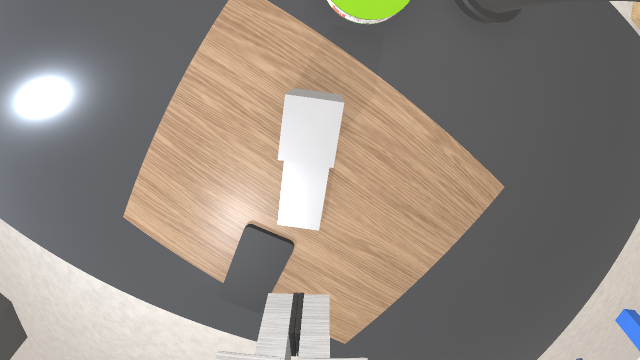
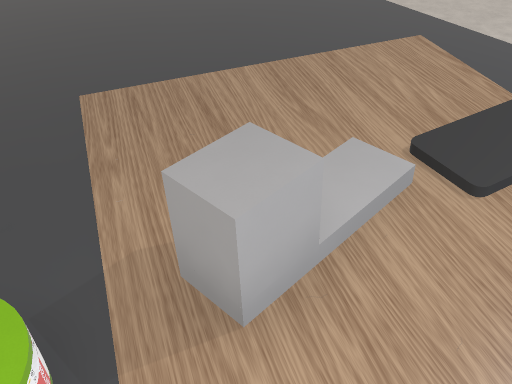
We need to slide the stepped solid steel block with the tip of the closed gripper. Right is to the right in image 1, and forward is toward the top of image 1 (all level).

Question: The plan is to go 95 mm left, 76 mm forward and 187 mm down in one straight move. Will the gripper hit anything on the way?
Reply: No
